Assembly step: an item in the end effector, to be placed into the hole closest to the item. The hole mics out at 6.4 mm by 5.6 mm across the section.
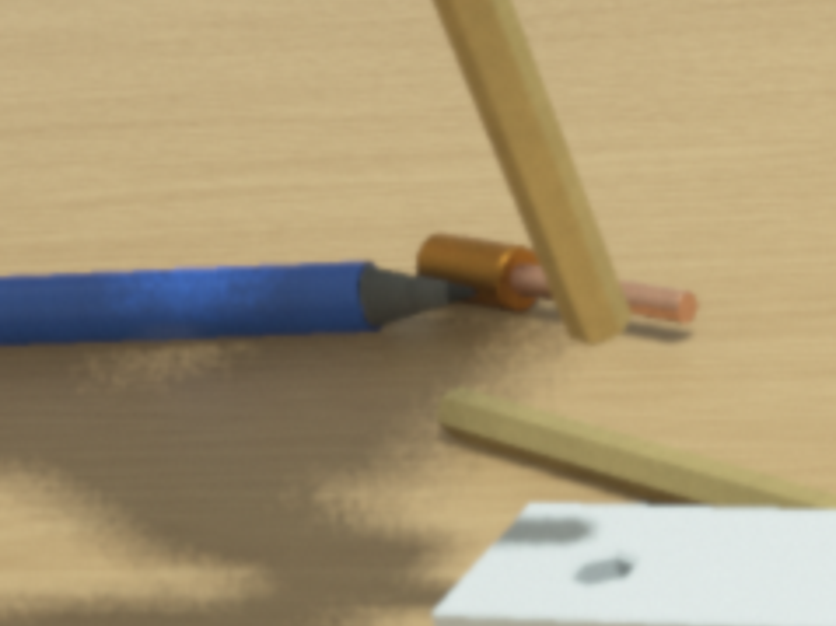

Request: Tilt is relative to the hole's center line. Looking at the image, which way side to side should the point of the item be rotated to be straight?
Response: Left

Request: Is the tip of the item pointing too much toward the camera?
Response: No

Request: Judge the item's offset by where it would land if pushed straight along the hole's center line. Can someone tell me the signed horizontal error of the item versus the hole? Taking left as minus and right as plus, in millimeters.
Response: +4.5 mm

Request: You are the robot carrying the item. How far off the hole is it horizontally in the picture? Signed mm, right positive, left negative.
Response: +4.5 mm
